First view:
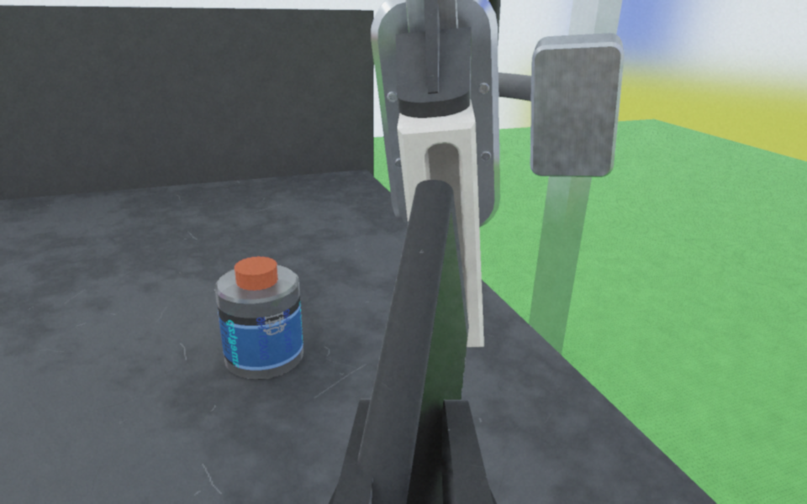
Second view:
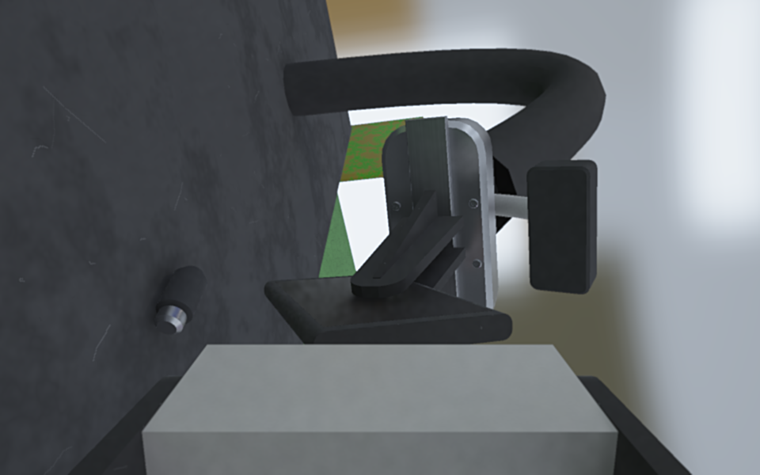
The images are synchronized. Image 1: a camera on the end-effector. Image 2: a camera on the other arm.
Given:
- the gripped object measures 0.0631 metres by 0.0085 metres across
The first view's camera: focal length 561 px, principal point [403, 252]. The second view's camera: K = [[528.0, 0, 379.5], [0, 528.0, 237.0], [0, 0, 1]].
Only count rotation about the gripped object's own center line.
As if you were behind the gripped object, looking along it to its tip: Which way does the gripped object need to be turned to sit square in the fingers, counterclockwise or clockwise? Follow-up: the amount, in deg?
8 deg clockwise
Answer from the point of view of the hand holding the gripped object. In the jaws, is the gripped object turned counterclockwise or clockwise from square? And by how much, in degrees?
8 deg counterclockwise
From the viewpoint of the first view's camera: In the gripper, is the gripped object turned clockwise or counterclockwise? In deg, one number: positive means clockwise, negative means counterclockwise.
-8
